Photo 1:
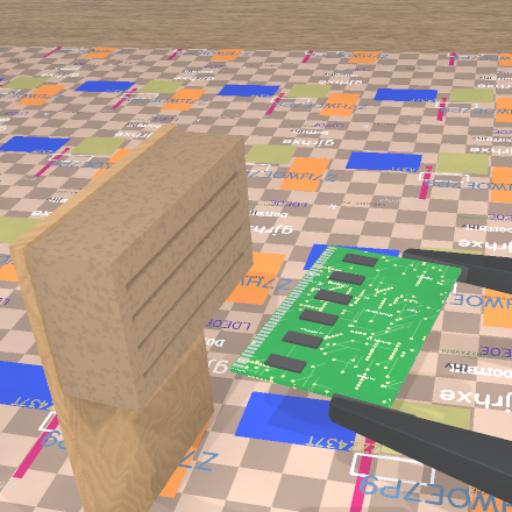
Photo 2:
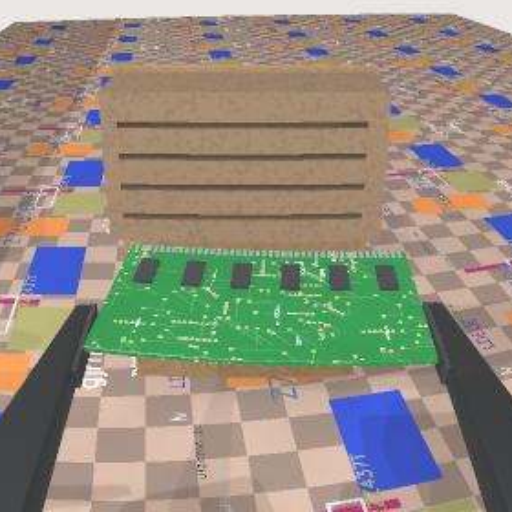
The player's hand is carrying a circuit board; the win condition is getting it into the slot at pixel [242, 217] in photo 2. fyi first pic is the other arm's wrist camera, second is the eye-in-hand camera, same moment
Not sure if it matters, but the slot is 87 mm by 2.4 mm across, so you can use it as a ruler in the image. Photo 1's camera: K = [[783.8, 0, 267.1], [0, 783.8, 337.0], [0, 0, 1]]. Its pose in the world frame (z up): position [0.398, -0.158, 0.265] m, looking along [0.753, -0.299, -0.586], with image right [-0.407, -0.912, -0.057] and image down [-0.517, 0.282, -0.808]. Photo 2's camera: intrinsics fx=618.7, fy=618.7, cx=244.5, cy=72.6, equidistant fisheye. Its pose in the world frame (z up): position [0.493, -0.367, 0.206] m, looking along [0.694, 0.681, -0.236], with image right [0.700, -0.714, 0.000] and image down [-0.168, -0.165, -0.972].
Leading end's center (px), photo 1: (284, 301)
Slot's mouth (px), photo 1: (199, 307)
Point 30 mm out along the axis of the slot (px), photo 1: (274, 320)
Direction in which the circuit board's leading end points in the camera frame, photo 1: [-0.90, -0.21, 0.38]
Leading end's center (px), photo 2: (267, 252)
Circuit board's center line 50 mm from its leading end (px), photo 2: (259, 352)
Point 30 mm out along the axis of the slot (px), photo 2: (242, 260)
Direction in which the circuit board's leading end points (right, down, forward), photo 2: [0.07, -0.23, 0.97]
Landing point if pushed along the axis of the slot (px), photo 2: (264, 208)
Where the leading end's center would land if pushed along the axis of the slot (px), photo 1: (207, 288)
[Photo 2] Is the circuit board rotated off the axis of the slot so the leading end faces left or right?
Right
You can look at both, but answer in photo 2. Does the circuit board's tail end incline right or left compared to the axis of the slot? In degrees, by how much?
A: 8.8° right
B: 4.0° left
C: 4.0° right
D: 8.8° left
B
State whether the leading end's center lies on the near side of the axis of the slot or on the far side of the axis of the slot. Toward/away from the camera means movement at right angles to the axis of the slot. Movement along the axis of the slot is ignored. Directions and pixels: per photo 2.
Near side
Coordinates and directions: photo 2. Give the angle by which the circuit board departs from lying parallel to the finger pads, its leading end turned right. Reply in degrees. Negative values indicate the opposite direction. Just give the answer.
4.0
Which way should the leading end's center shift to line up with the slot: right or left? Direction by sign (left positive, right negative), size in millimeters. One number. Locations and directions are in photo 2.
8.0
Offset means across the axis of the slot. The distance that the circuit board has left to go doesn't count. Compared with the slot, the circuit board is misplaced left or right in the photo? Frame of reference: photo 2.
Right
